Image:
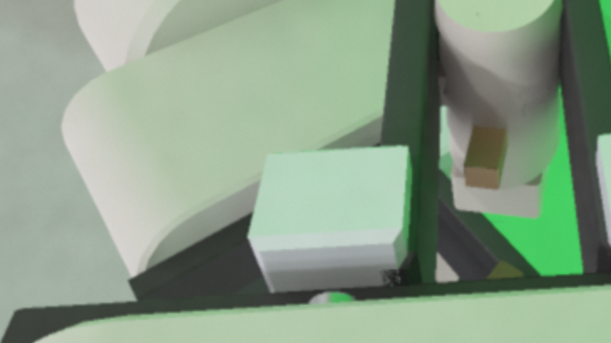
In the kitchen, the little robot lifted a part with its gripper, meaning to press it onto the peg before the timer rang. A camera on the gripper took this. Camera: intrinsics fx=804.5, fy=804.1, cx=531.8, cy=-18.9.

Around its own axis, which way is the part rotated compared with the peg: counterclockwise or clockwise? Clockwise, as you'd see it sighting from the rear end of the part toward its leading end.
Counterclockwise

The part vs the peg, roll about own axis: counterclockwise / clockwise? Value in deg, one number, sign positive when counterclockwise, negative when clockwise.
24

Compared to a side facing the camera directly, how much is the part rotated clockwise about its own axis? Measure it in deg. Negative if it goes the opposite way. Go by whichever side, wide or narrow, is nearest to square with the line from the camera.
11

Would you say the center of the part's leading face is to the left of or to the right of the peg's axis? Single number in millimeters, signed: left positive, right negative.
-1.5

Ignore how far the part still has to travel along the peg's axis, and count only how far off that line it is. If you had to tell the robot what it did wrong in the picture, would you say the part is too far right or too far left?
I'd say it's too far right.

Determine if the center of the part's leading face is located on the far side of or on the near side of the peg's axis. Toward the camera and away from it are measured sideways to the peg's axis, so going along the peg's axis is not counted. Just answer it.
Far side

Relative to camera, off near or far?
Far

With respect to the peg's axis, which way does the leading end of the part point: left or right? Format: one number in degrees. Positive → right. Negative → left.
2

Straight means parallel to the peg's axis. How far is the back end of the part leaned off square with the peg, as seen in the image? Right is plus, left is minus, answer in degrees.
-2°

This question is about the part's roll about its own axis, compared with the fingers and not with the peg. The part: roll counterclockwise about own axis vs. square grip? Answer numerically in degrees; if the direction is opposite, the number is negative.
-12

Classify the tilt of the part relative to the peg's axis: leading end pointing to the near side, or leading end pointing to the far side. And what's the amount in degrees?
3 degrees to the far side

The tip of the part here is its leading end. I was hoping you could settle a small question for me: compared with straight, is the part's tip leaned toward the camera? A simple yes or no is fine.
No
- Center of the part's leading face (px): (506, 166)
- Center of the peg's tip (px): (496, 287)
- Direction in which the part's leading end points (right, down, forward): [0.01, 0.77, 0.64]
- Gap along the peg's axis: 20.9 mm
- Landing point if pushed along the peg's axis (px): (505, 239)
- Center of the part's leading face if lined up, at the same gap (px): (497, 214)
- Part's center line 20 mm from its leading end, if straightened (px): (507, 83)
